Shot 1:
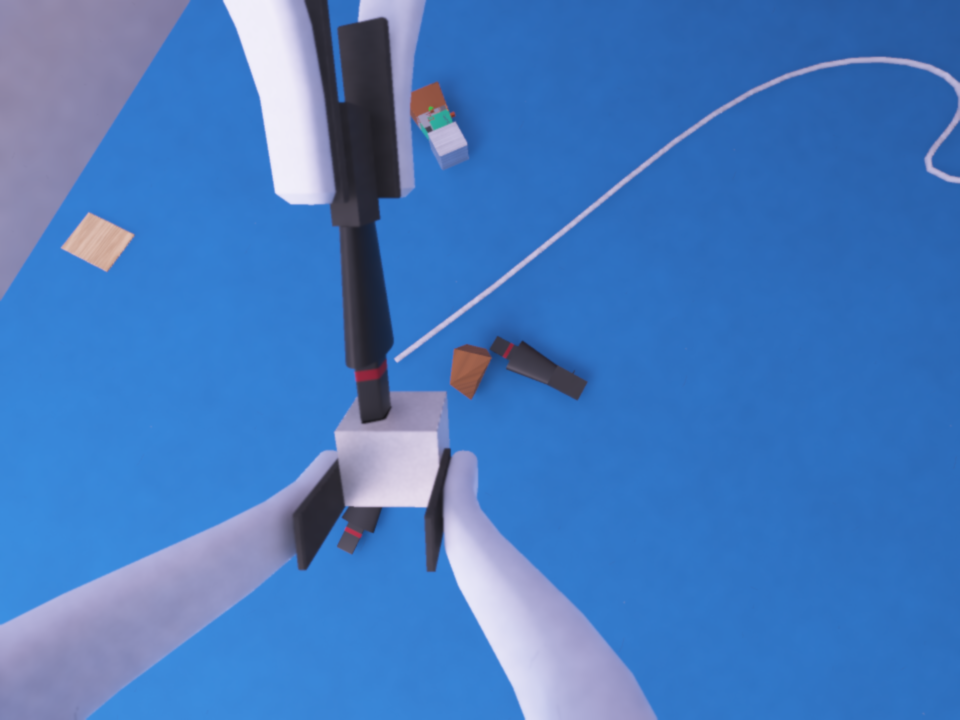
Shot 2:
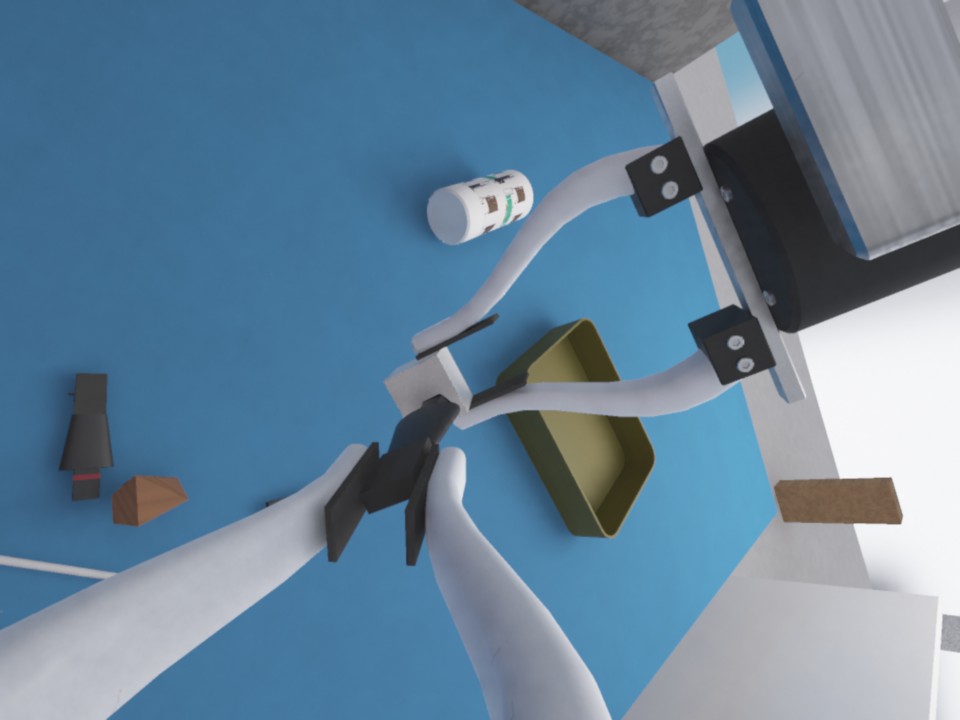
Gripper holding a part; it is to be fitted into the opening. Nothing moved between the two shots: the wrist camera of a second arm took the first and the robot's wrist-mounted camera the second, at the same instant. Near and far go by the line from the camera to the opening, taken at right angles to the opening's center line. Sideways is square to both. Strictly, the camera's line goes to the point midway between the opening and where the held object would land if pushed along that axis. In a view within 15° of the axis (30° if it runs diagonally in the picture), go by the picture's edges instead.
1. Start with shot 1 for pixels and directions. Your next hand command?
Roll the part 4 deg anticlockwise, as seen from its tail end. Then guide it straight in.
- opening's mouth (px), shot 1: (377, 412)
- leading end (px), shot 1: (377, 411)
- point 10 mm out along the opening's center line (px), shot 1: (373, 375)
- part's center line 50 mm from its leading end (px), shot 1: (355, 197)
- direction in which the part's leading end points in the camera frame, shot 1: [0.02, 0.93, 0.36]
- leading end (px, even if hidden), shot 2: (435, 404)
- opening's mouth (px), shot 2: (434, 404)
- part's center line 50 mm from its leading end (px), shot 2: (405, 462)
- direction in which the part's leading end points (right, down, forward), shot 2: [0.06, -0.21, 0.98]
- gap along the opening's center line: 0 mm
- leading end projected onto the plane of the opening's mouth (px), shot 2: (435, 404)
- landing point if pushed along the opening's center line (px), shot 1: (377, 412)
